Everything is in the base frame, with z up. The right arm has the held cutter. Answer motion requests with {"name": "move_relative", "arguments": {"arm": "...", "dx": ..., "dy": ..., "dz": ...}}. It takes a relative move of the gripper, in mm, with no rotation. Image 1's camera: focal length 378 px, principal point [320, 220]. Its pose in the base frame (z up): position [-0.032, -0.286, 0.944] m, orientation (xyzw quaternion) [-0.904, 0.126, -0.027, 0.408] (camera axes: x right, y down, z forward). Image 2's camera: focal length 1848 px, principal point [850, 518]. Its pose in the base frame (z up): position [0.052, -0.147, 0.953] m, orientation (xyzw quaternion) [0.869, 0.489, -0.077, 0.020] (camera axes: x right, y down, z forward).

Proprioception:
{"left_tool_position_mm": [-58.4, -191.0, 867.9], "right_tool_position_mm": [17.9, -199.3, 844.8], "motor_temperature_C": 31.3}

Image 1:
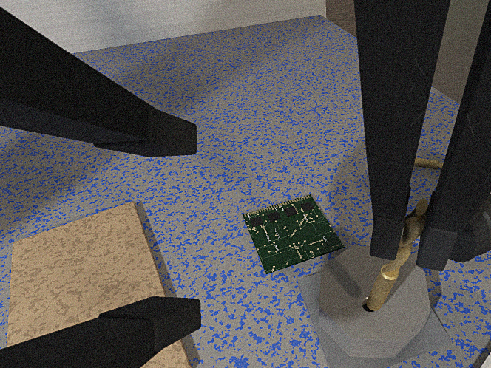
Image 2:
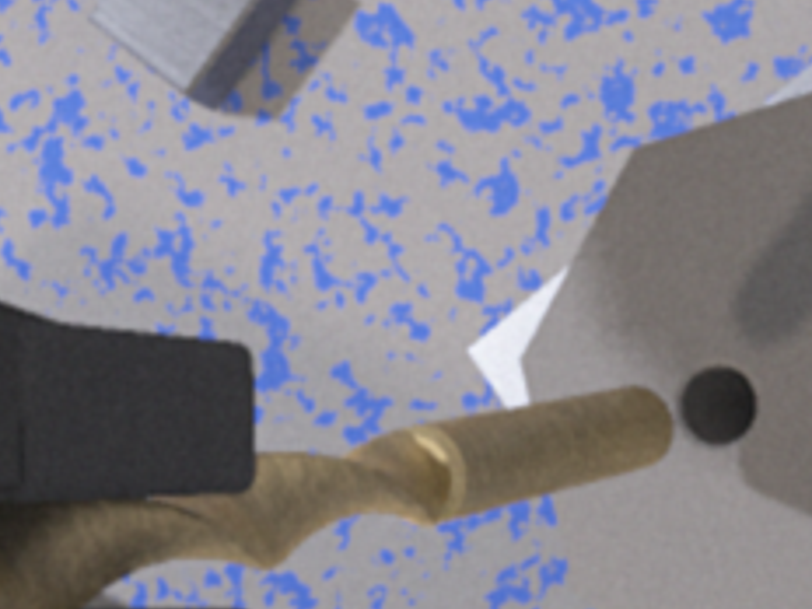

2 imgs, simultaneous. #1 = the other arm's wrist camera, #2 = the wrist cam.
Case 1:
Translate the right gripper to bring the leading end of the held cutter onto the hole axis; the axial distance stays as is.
{"name": "move_relative", "arguments": {"arm": "right", "dx": 0.5, "dy": 5.0, "dz": 0.6}}
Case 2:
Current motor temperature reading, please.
31.3 C
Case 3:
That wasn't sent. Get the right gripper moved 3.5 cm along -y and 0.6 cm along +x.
{"name": "move_relative", "arguments": {"arm": "right", "dx": 6.0, "dy": -35.0, "dz": 0.0}}
